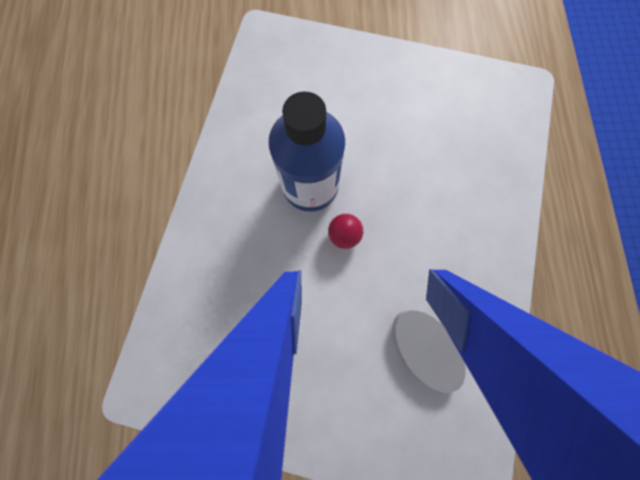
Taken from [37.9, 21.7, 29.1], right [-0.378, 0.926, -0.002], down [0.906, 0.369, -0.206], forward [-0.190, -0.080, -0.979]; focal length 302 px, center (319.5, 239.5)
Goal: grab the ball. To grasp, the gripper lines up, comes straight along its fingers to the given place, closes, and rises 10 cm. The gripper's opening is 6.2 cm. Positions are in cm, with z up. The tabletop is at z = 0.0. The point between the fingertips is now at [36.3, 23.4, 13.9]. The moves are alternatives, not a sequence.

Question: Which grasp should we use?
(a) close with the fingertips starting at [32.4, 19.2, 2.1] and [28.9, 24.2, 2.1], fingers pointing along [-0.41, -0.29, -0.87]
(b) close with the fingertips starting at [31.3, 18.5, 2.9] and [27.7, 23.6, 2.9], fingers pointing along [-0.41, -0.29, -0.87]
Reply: (a)
